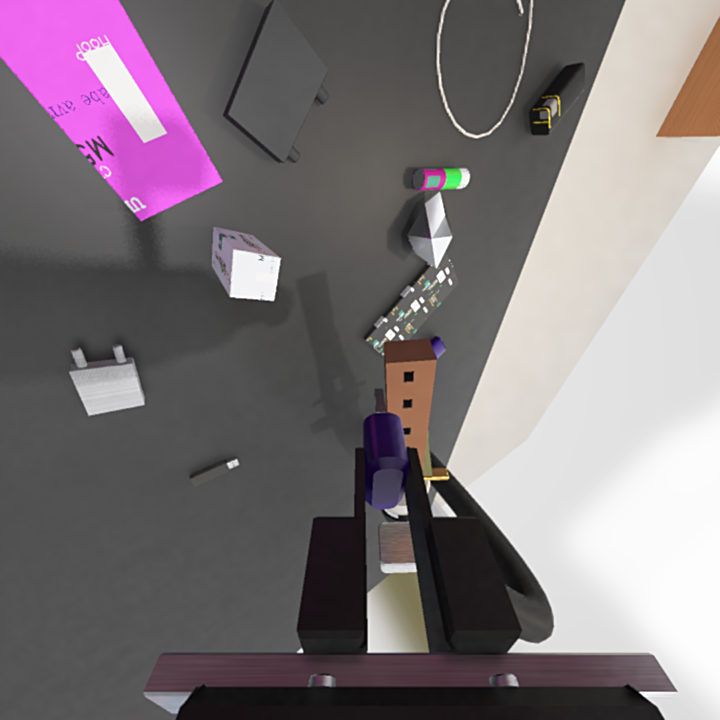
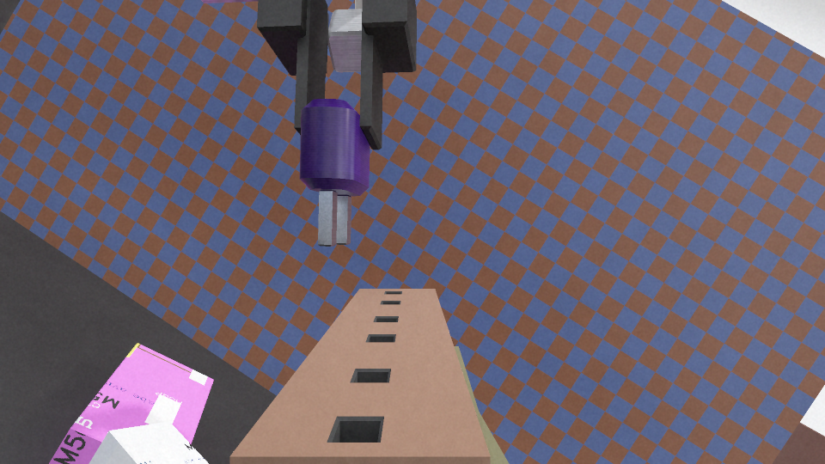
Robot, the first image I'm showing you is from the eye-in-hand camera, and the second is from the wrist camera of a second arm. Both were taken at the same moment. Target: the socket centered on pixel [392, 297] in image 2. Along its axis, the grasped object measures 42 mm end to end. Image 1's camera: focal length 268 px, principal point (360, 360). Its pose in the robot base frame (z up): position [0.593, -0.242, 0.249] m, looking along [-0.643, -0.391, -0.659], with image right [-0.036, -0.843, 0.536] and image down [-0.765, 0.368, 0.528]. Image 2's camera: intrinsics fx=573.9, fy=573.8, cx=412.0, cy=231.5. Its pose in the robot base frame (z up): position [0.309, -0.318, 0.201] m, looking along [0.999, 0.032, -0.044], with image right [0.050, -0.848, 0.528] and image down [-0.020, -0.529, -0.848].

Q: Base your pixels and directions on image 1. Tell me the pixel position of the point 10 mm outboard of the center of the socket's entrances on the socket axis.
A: (410, 404)
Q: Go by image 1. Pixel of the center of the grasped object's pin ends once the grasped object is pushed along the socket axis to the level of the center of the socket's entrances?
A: (375, 385)
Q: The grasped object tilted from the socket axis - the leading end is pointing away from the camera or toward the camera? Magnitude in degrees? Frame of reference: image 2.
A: toward, 1.0 degrees
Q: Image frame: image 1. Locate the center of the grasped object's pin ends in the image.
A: (377, 407)
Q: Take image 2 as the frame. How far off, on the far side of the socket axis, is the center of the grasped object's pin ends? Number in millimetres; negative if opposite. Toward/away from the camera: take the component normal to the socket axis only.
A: +7.5
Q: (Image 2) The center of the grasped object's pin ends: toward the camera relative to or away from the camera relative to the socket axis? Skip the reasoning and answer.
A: away
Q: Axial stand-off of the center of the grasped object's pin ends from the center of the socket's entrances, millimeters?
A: 15.5 mm
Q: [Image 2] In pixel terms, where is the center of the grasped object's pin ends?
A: (335, 245)
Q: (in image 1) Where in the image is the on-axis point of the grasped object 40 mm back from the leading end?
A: (385, 485)
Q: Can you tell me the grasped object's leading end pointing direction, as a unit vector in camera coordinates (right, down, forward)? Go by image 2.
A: [-0.02, 1.00, 0.00]
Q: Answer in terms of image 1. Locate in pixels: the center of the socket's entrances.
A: (408, 391)
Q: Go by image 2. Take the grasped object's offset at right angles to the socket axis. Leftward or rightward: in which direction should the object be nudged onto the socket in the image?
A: Rightward
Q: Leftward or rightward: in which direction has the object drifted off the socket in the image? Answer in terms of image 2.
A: Leftward
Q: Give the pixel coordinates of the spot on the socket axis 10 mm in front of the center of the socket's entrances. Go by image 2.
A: (392, 264)
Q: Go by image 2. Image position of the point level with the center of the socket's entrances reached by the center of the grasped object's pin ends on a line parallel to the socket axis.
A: (335, 294)
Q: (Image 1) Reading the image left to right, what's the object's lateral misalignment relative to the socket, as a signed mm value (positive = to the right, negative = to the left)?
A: -17.3 mm
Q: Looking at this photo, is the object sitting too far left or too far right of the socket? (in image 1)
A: It's sitting too far left.
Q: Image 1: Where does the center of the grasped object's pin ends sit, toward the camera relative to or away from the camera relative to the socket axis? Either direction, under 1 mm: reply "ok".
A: toward
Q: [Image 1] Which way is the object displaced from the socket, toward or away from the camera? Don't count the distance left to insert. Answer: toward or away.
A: toward
